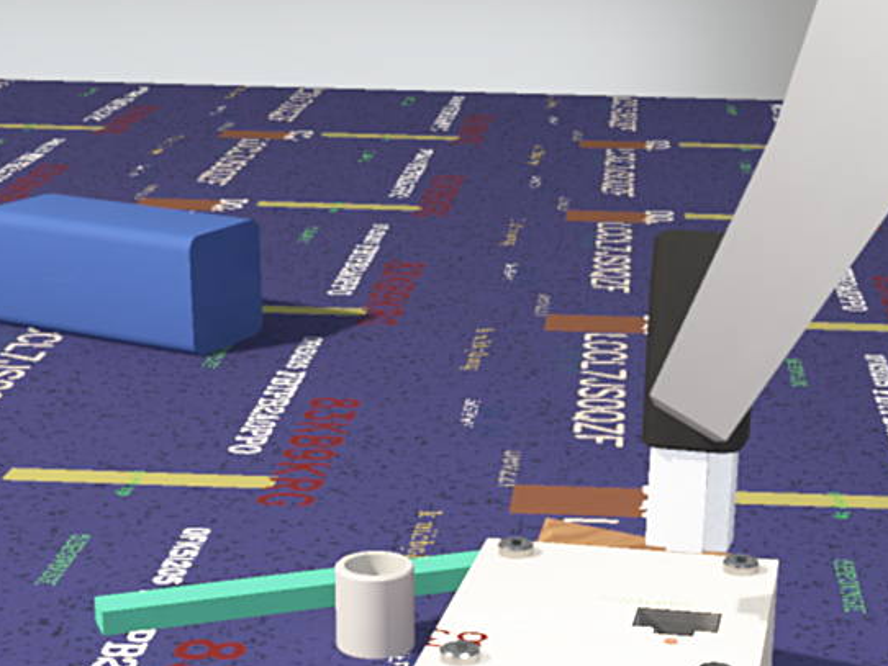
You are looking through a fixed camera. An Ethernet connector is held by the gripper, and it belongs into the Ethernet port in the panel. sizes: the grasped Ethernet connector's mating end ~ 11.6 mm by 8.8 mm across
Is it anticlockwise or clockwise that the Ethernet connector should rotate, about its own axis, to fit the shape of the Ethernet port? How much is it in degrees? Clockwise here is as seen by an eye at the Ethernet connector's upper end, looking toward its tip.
anticlockwise, 3°

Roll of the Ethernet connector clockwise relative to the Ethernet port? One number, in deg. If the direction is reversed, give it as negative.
3

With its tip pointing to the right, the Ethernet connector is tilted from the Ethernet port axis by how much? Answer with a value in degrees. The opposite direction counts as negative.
-1

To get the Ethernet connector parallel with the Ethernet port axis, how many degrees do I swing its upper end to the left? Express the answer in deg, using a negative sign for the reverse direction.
1

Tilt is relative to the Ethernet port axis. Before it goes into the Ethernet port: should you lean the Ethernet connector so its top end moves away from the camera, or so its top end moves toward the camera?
toward

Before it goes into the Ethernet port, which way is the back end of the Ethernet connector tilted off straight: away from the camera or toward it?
The back end is tilted 6° away from the camera.

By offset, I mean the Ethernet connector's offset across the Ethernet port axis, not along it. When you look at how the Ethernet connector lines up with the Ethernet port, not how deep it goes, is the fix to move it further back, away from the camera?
No

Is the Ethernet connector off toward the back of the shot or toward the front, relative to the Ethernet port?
Toward the back

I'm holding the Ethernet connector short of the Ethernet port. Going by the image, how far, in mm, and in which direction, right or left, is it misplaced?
1.3 mm, right

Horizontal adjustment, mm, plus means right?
-1.3 mm

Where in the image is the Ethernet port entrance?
(677, 619)

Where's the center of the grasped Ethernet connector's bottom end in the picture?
(689, 544)

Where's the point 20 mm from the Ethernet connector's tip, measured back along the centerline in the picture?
(697, 407)

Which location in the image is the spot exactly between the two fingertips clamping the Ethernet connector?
(698, 406)

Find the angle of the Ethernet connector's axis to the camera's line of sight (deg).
75°

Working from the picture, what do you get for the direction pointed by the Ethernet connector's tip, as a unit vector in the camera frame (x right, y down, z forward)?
[-0.04, 0.96, 0.28]

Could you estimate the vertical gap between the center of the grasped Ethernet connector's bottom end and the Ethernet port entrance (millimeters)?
11.5 mm

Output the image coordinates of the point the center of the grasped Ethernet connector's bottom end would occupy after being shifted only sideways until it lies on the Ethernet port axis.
(680, 546)

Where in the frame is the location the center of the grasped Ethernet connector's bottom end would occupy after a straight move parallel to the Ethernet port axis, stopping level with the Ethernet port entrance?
(686, 617)

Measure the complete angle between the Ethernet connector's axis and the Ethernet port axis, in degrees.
6°
